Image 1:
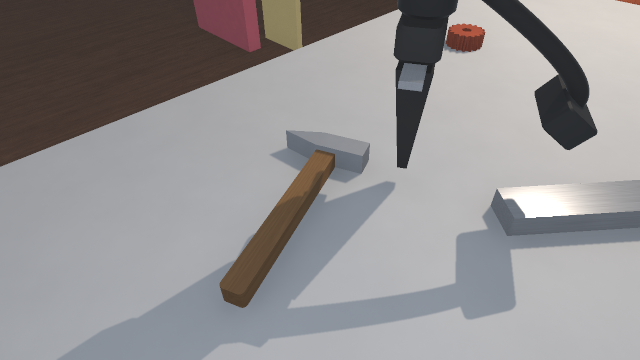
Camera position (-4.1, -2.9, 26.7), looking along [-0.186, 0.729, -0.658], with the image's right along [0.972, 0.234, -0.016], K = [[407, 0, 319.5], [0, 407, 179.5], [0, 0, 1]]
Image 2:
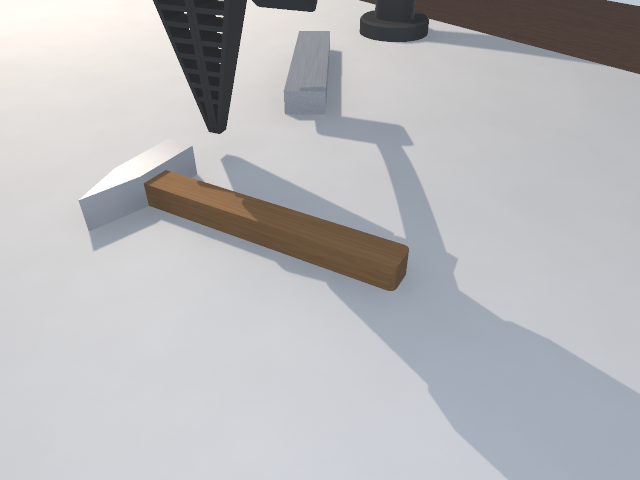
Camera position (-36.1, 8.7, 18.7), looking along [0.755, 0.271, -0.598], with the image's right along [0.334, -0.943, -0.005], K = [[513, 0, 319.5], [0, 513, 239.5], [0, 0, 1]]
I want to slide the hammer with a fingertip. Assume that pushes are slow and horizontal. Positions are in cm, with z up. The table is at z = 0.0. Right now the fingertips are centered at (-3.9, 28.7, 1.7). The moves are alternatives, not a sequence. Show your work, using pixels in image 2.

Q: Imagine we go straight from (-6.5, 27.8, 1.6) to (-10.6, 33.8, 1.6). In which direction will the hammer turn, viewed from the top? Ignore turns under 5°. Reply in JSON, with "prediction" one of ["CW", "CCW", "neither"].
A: Center of mass: (159, 182)
Path: (210, 147) to (105, 160)
Looking along the push, its line passes 3.3 cm right of the center of mass.
Pushing on the right turns it counterclockwise.
Answer: {"prediction": "CCW"}

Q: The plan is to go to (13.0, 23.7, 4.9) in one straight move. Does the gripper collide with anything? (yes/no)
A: Path of the gripper's tip: (217, 130) to (344, 36)
Height above the table: 1.7 cm to 4.9 cm
Nothing is in the way.
Answer: no

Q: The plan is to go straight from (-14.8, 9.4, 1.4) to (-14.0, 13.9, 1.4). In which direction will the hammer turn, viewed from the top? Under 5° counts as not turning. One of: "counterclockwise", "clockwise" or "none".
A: Center of mass: (159, 182)
Path: (444, 272) to (365, 246)
The line of the push goes through the center of mass.
That leaves almost no lever to turn it.
Answer: none

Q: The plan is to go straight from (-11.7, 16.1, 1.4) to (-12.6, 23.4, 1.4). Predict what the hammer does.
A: Center of mass: (159, 182)
Path: (341, 217) to (225, 202)
Looking along the push, its line passes 1.9 cm left of the center of mass.
Pushing on the left turns it clockwise.
Answer: It slides, and turns clockwise by about 15° (seen from above).

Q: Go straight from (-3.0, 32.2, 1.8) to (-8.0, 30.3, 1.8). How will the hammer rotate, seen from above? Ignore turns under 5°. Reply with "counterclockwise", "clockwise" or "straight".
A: Center of mass: (159, 182)
Path: (182, 119) to (169, 149)
The line of the push goes through the center of mass.
That leaves almost no lever to turn it.
Answer: straight
